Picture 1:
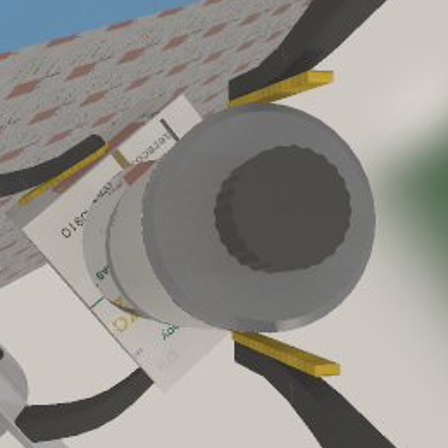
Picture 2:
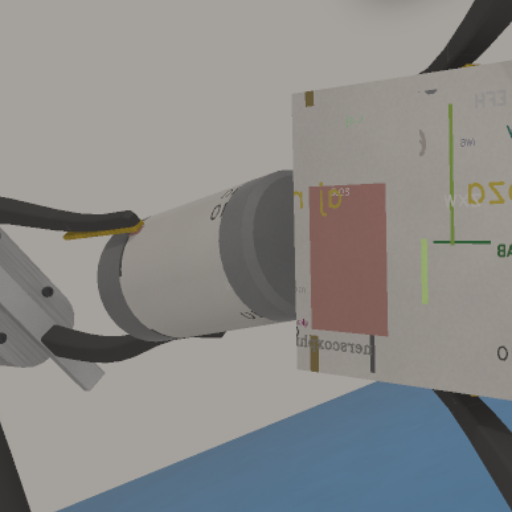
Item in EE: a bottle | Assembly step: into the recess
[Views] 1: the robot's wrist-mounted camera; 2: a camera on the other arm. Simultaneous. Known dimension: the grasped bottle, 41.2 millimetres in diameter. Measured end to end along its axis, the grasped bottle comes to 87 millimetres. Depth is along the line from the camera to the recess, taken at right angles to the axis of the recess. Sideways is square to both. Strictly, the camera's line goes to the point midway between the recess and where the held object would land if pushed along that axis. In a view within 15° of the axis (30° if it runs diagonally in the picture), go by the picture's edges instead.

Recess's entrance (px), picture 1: x=162, y=240
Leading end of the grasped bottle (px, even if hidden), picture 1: x=184, y=245
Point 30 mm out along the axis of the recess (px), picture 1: x=192, y=252
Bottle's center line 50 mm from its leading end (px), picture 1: x=234, y=227
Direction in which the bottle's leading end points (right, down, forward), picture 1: [-0.22, 0.11, 0.97]
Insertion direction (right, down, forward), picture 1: [-0.29, -0.07, 0.95]
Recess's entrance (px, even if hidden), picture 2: x=366, y=241
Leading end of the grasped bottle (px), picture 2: x=306, y=241
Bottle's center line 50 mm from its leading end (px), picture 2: x=196, y=269
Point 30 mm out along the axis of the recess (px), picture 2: x=279, y=240
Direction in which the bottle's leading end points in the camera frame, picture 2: [0.77, -0.18, -0.61]
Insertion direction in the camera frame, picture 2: [0.83, 0.00, -0.56]
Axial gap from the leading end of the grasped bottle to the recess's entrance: 20.9 mm
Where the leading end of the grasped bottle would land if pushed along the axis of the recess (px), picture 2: x=368, y=242
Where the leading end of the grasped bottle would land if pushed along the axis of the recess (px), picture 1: x=164, y=237

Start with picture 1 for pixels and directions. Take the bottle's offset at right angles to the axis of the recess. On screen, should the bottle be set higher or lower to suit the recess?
lower

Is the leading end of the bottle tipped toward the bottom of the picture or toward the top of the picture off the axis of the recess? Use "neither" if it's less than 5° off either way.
Down

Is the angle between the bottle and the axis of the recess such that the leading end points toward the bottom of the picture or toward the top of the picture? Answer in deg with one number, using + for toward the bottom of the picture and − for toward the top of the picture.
8

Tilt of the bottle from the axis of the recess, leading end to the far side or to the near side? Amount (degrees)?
Far side, 8°

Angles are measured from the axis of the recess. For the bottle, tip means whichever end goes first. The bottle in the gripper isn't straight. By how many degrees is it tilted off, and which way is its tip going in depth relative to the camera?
8°, tip away from the camera

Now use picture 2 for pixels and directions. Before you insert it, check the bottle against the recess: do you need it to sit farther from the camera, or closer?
Closer

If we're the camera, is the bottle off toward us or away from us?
away from us
